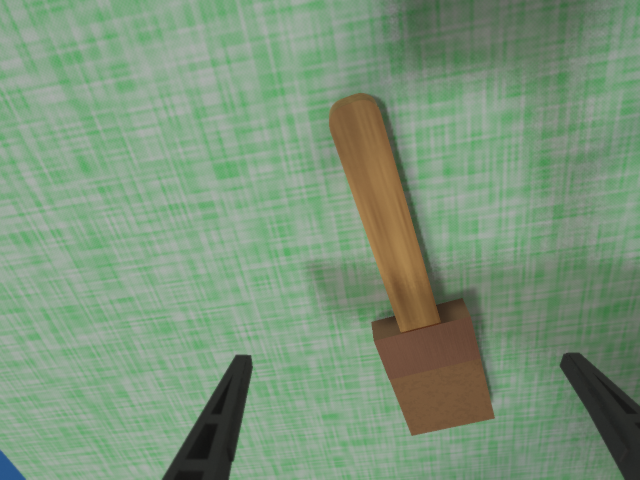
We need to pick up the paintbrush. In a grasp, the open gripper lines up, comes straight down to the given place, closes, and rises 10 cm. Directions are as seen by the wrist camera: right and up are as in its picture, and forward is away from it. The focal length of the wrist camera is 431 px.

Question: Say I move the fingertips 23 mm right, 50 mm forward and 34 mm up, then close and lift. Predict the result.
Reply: It's held firmly, and lifts cleanly.

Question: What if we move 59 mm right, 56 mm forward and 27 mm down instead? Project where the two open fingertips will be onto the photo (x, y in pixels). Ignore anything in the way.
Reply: (409, 387) and (626, 386)

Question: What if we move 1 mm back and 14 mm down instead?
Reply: (251, 408) and (563, 407)
